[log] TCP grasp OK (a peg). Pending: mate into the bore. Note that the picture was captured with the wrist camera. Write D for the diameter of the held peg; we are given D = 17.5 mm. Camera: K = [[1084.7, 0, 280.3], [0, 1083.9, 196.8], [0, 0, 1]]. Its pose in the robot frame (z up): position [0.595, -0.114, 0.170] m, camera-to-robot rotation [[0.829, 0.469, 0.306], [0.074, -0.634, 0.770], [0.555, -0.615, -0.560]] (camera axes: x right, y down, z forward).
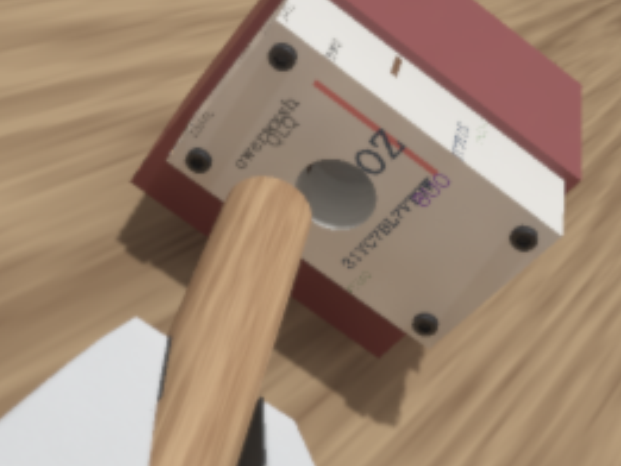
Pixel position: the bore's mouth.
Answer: [335, 195]

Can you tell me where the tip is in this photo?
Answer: [267, 213]

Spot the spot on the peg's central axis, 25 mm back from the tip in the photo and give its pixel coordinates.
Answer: [238, 292]

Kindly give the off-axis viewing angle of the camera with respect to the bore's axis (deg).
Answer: 34.3

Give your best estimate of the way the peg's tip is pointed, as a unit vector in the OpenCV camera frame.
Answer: [0.20, -0.55, 0.81]

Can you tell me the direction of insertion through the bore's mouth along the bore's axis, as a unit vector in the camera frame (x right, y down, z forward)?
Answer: [0.23, -0.53, 0.81]

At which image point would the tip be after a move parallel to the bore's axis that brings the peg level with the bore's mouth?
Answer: [290, 163]

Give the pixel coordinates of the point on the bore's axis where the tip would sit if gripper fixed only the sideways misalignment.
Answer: [316, 247]

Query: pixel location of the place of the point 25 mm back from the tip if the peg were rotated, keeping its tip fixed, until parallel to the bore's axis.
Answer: [234, 289]

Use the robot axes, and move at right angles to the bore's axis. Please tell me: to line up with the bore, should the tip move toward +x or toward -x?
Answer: +x

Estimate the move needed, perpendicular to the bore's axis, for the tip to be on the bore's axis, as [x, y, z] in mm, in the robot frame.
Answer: [11.7, -2.3, 0.3]

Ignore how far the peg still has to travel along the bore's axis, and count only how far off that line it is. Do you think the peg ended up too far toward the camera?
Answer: Yes

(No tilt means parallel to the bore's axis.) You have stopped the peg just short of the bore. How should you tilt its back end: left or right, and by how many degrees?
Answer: Left, 2.0°

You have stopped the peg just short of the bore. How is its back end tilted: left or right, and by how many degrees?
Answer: Right, 2.0°
